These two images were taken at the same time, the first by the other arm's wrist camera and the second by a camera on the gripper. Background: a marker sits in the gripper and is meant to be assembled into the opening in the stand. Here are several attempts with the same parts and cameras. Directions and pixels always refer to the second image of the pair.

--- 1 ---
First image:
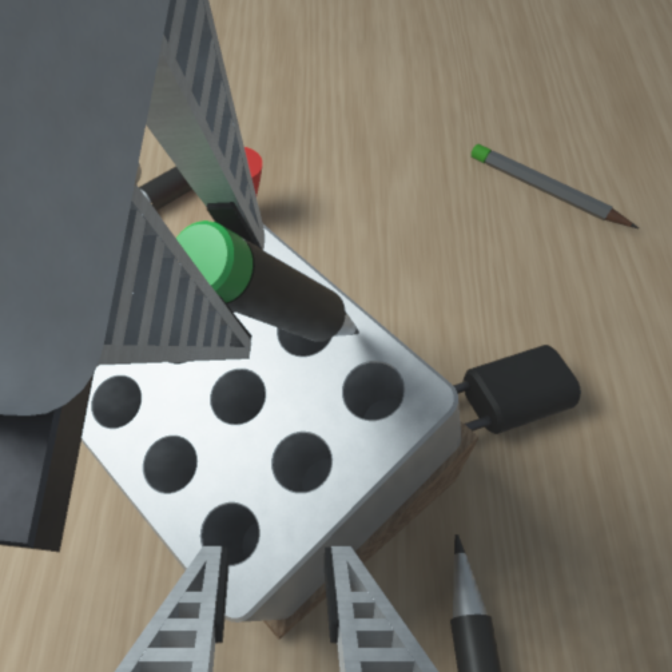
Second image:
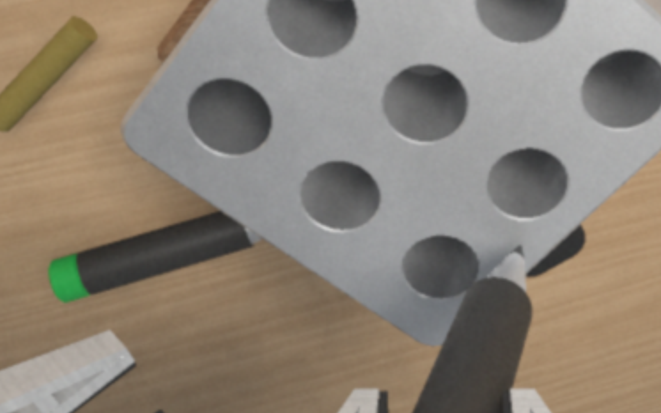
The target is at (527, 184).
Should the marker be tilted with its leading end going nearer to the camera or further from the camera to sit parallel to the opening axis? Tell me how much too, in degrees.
11.0° nearer

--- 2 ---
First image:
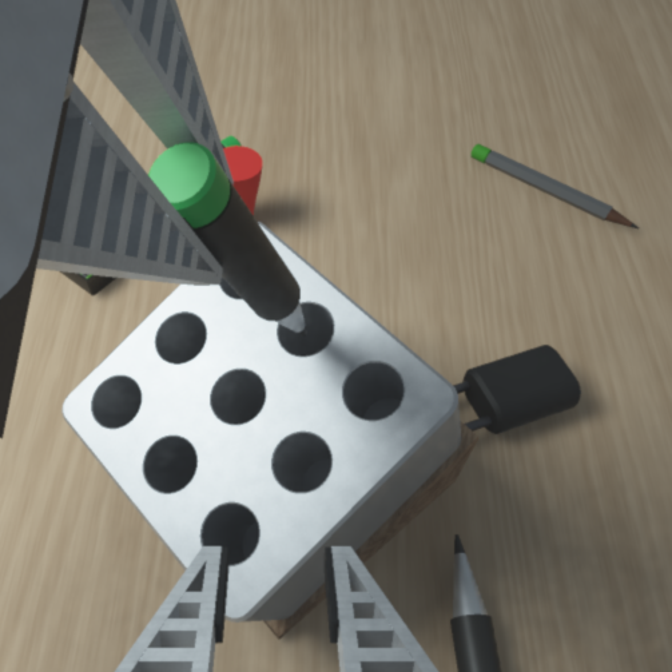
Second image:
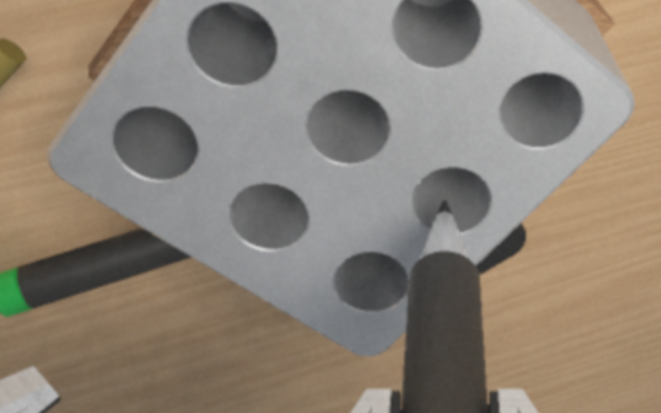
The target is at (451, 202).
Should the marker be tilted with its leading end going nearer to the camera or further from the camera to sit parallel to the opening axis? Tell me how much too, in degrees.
1.6° nearer
